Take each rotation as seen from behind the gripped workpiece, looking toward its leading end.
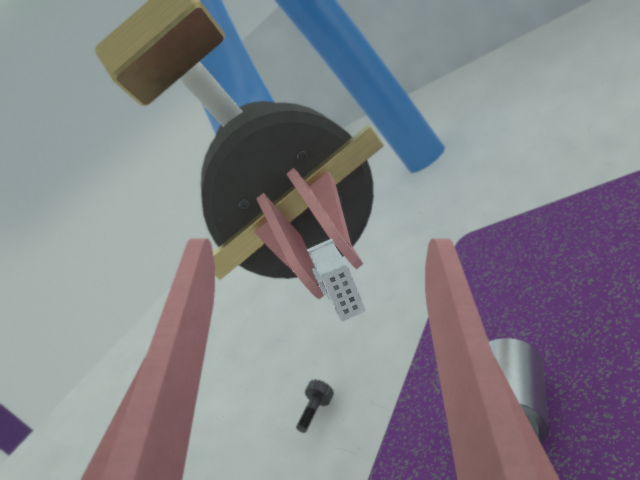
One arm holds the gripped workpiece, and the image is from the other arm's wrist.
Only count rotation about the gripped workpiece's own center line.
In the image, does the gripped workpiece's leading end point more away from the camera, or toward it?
toward
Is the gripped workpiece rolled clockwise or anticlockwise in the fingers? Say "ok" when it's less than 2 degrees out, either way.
anticlockwise
